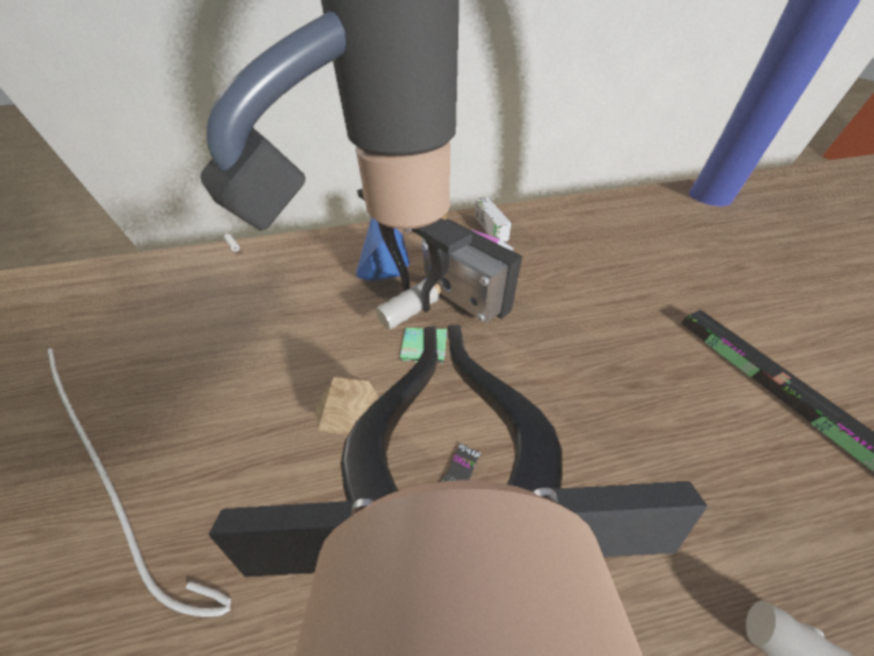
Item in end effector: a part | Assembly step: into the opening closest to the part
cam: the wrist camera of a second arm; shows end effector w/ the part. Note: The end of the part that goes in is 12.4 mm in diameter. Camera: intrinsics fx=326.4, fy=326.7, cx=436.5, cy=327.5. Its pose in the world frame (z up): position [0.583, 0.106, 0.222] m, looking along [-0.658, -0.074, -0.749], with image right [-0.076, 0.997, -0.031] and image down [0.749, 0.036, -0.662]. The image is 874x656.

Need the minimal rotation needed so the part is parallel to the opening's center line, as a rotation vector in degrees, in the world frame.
[1, 1, 3]
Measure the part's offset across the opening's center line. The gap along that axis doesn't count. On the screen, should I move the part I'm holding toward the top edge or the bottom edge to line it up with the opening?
bottom
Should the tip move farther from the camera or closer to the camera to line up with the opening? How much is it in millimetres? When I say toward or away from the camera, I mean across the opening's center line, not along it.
Unclear from this view: somewhere between 0.0 mm and 10.0 mm farther. A closer look or another angle would help.
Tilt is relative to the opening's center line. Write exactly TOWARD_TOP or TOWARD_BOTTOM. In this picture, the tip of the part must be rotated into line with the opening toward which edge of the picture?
TOWARD_TOP
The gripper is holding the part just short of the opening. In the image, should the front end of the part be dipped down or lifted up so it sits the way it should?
up
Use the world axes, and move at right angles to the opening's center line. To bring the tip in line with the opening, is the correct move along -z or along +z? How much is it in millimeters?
-z, 3.2 mm
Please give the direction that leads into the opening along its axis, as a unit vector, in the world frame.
[-0.75, 0.66, 0.00]
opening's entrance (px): [445, 283]
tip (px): [435, 287]
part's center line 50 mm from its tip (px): [389, 314]
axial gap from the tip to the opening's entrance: 12.1 mm
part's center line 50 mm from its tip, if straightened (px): [391, 317]
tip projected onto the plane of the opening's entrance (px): [445, 280]
